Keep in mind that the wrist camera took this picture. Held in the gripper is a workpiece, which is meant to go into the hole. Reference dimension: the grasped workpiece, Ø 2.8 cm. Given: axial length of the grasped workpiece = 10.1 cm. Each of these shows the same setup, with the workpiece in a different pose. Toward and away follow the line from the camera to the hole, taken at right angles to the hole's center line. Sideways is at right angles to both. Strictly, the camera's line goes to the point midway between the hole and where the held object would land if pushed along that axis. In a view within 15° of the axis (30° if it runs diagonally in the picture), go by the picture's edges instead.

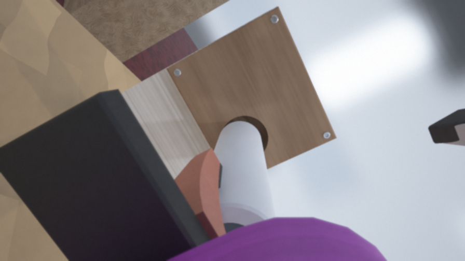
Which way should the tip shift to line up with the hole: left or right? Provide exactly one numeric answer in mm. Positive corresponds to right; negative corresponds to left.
2.9
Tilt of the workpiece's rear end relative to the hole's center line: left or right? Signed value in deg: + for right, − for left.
0
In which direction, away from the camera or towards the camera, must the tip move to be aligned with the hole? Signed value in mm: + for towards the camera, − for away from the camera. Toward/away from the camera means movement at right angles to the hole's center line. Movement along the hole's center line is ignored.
1.5
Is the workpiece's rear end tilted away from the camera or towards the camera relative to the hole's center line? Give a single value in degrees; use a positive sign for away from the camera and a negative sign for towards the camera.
0
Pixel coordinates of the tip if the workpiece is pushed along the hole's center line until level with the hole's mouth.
[240, 140]
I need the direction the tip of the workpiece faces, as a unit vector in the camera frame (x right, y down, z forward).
[0.05, -0.25, 0.97]

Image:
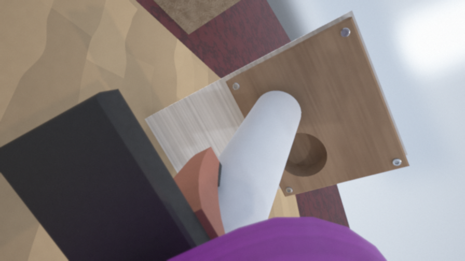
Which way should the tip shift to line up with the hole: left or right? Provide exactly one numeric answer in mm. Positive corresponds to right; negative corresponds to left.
21.4
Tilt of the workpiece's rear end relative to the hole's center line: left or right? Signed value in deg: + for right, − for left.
-1
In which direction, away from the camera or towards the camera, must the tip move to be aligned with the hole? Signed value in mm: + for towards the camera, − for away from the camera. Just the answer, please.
-24.8
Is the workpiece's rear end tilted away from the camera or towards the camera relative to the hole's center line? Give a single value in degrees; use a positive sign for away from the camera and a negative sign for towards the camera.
9
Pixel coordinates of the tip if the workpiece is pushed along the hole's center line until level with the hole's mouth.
[278, 110]
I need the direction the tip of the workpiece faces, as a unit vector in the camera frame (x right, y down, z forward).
[0.36, -0.50, 0.79]

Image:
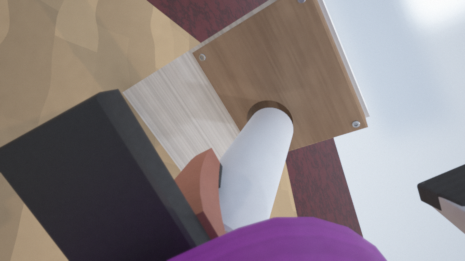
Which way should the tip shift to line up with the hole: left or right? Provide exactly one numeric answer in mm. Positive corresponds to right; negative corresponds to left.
-2.4
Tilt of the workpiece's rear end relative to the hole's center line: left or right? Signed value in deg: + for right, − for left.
-3
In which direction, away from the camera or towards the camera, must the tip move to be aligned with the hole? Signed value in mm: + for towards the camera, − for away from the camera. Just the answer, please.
-2.3
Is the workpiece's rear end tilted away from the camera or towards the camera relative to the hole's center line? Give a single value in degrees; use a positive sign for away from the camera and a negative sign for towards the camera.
-8
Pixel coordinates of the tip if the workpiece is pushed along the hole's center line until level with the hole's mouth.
[273, 120]
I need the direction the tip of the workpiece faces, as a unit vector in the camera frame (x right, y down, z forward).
[0.31, -0.37, 0.88]

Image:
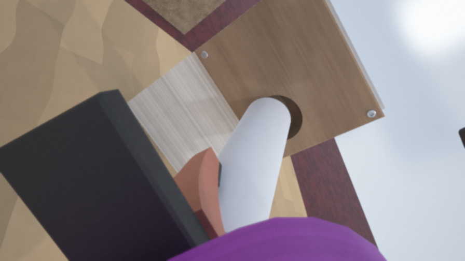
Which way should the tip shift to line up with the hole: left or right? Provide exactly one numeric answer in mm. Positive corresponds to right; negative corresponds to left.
5.3
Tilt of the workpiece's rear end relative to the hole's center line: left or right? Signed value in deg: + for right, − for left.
2
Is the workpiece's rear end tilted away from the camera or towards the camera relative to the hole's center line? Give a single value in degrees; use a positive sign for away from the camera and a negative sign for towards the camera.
2
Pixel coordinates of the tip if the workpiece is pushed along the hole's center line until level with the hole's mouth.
[268, 116]
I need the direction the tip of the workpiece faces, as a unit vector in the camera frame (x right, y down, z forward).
[0.28, -0.45, 0.85]

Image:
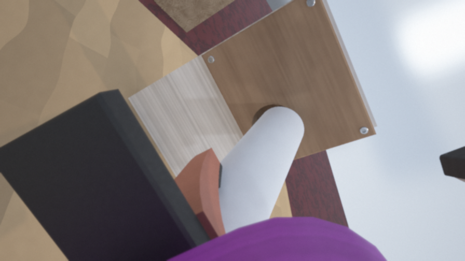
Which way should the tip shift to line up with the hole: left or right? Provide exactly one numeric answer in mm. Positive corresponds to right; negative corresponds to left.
-3.8
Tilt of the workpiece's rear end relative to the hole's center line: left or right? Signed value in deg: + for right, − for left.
-4
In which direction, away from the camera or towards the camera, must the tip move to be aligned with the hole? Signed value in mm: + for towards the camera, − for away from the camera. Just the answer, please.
-4.9
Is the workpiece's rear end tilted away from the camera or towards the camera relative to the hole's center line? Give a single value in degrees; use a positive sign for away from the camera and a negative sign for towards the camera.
3
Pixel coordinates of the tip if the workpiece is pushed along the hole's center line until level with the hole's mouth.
[283, 123]
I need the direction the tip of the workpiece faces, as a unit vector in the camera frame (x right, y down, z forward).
[0.39, -0.38, 0.84]

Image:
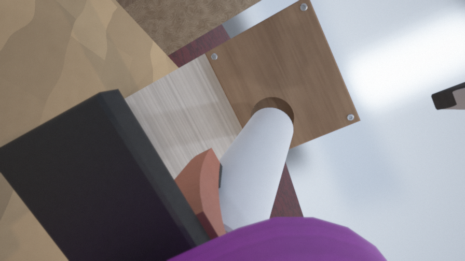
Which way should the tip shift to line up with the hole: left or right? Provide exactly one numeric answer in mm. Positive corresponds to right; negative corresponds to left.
-0.3
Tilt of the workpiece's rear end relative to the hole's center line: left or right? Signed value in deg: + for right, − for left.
-7
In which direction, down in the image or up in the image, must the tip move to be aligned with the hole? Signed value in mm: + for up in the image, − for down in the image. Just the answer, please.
0.8
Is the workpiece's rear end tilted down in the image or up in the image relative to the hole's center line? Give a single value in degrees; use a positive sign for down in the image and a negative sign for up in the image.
7
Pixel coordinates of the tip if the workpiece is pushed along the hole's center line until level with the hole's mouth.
[272, 119]
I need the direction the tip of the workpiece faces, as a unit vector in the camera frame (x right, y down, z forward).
[0.31, -0.37, 0.88]

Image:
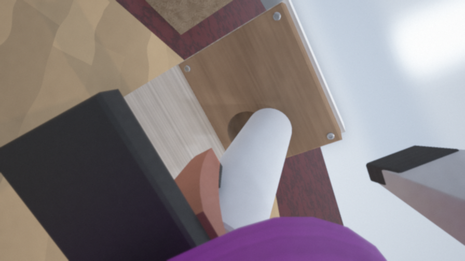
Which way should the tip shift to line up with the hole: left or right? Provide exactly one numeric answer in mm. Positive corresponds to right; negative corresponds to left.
-10.5
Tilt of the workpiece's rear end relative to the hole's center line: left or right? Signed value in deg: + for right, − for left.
0
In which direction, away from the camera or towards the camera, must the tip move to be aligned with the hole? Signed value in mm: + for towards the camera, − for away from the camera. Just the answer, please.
-14.1
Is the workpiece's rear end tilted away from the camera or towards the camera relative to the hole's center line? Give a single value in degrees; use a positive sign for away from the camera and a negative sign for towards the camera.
0
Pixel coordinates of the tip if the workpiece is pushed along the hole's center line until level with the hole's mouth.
[271, 124]
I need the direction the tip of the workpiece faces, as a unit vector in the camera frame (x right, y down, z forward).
[0.30, -0.37, 0.88]

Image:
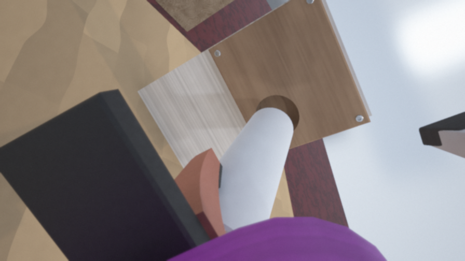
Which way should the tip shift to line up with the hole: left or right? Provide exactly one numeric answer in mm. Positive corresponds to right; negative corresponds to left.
0.0
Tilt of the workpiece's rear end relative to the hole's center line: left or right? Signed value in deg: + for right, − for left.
0
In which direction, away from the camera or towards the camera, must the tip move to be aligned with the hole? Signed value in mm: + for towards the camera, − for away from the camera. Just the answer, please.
0.0
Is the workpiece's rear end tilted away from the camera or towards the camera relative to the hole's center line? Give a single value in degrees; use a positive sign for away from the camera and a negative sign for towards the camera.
0
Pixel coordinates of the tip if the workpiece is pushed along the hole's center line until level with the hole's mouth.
[276, 116]
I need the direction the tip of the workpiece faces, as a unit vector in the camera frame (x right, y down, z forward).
[0.31, -0.37, 0.88]
